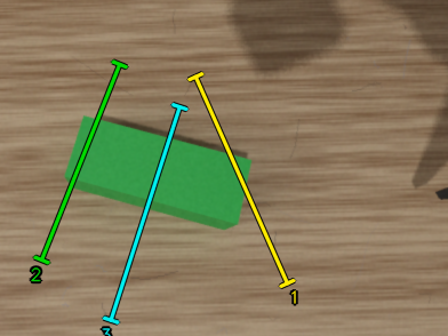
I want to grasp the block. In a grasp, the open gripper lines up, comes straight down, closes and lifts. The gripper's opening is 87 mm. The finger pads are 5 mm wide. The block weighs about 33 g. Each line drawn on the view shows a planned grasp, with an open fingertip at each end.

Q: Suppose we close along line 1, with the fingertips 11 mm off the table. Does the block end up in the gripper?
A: No.
